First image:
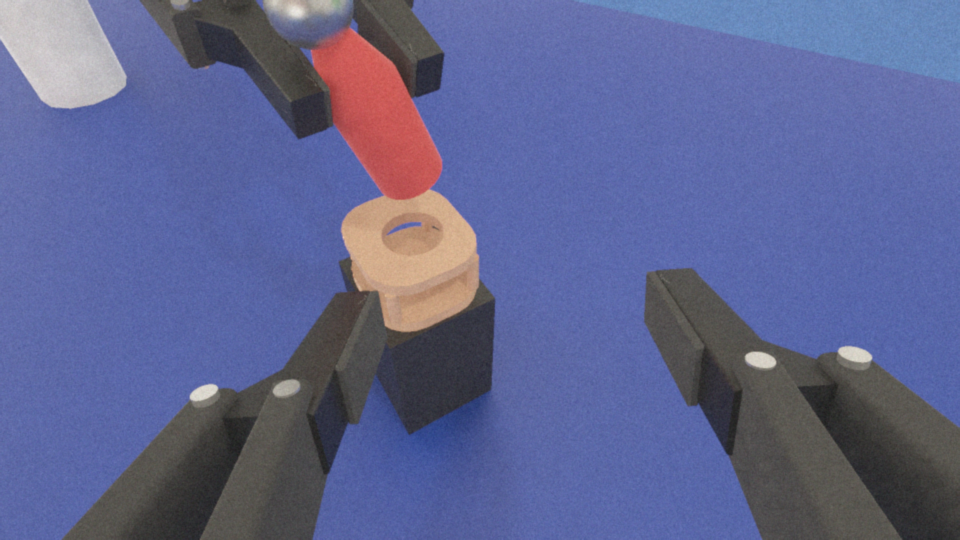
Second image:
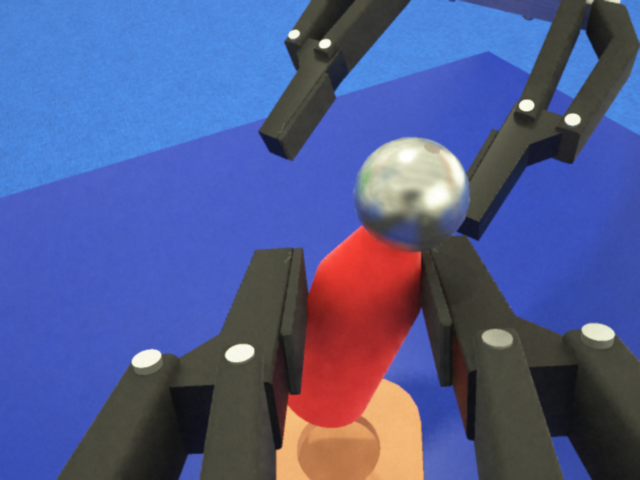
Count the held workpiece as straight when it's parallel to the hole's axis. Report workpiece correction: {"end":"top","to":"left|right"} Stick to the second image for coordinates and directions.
{"end":"top","to":"left"}
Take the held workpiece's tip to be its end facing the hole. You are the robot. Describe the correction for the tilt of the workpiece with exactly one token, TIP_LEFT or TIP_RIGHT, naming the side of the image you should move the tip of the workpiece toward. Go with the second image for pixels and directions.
TIP_RIGHT
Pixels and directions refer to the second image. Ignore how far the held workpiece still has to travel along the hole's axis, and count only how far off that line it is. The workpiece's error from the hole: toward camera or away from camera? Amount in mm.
Away from camera, 1 mm.
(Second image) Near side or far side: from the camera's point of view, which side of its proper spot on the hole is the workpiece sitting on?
Far side
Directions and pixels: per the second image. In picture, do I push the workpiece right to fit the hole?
Yes
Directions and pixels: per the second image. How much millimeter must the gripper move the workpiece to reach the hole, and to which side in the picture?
1 mm to the right
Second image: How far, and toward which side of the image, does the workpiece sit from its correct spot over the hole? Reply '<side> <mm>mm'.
left 1mm
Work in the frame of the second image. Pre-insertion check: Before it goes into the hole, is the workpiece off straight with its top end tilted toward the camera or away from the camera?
Its top end is tilted 3° toward the camera.
